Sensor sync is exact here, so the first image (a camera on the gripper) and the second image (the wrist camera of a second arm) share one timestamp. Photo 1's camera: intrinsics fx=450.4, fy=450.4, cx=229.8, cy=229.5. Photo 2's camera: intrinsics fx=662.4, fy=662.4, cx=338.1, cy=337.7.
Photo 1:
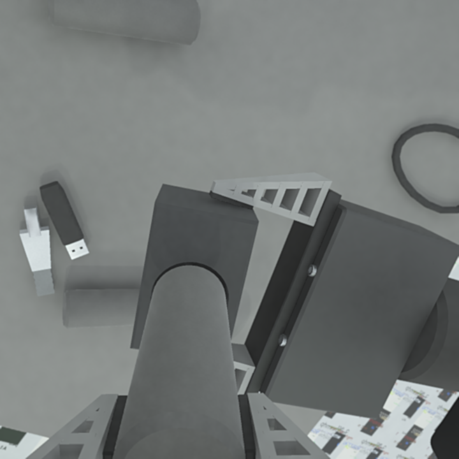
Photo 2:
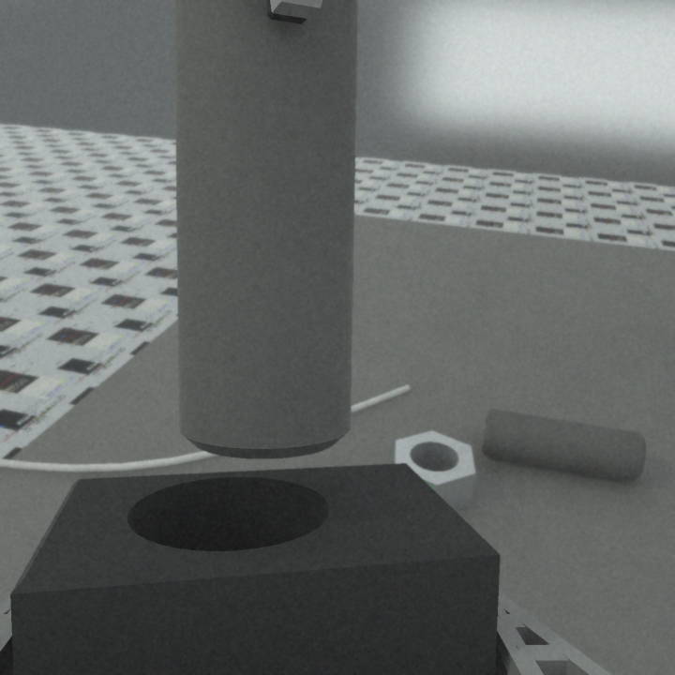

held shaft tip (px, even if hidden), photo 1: (189, 297)
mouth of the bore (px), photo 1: (189, 298)
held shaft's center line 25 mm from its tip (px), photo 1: (187, 331)
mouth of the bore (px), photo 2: (231, 508)
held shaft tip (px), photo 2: (265, 438)
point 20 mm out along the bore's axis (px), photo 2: (230, 379)
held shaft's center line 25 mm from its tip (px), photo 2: (266, 275)
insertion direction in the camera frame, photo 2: [-0.02, 0.99, 0.11]
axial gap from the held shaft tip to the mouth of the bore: 10.5 mm
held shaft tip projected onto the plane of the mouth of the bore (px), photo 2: (265, 504)
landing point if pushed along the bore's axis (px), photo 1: (189, 285)
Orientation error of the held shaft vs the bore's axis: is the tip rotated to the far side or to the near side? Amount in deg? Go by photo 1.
0.0 degrees
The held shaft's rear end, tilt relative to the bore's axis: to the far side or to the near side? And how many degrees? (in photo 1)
0.0 degrees
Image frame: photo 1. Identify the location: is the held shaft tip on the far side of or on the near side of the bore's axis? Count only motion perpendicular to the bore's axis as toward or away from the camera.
near side
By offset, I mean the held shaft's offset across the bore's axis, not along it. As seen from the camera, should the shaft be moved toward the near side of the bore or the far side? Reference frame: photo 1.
far
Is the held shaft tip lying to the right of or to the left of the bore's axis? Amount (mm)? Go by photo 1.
0.3 mm left
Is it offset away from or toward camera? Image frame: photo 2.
Away
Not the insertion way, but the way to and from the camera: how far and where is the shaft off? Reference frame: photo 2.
1.4 mm too far from the camera
